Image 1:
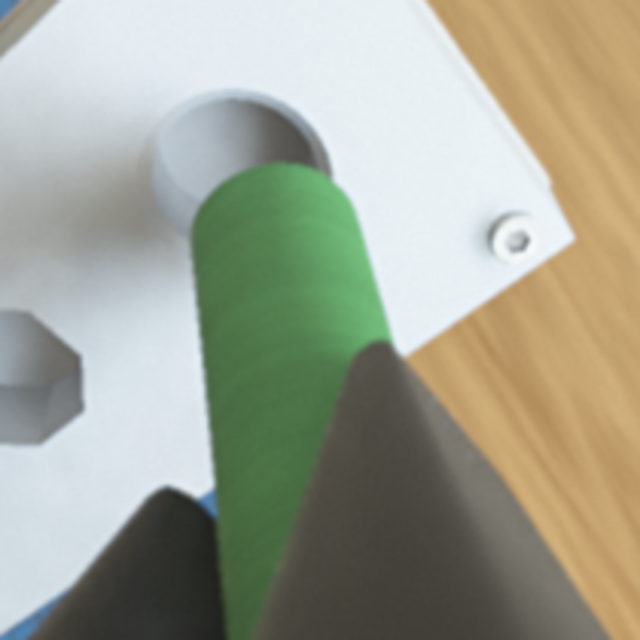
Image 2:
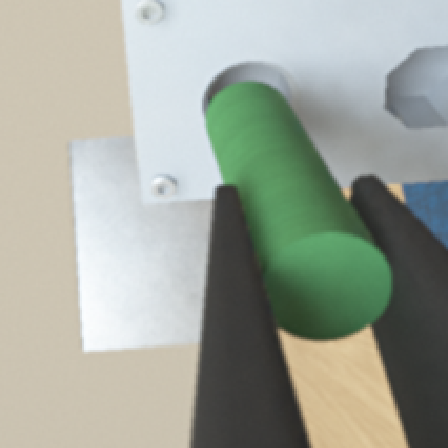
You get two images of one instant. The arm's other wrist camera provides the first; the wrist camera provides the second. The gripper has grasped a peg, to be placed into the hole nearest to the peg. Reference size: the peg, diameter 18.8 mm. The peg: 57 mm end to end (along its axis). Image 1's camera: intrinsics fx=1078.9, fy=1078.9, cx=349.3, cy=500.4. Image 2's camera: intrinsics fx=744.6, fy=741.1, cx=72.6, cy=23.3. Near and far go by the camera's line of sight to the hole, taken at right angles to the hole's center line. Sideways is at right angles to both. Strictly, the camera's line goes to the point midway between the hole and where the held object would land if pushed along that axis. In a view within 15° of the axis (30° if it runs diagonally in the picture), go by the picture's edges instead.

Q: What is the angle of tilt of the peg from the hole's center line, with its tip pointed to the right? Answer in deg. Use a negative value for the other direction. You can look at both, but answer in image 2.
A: -3
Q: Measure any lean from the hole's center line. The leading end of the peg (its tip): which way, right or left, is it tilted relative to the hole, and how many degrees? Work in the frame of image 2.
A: Left, 3°
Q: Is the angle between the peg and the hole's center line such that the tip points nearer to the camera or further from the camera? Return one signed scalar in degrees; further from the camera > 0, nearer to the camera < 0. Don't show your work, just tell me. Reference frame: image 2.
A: 7
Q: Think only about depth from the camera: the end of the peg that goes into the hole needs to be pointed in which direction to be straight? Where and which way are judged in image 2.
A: Toward the camera
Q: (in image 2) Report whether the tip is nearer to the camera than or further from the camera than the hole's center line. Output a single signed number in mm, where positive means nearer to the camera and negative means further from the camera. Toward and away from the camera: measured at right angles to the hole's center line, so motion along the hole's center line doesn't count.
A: 3.9
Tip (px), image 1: [276, 241]
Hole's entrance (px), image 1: [236, 187]
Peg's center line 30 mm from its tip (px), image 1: [312, 429]
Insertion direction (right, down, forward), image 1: [-0.08, -0.66, 0.75]
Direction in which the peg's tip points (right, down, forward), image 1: [-0.15, -0.73, 0.67]
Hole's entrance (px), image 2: [251, 103]
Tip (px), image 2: [248, 120]
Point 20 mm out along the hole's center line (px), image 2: [269, 153]
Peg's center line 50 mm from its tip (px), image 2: [311, 258]
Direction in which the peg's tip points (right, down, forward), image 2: [0.03, -0.30, 0.95]
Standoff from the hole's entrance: 12.0 mm
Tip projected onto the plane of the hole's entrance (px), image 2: [238, 92]
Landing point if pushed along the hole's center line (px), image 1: [272, 192]
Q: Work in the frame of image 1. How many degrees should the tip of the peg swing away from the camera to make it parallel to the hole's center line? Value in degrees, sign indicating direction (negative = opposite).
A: 6
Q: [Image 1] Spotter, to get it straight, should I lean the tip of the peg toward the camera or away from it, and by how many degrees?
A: Away from the camera, 6°
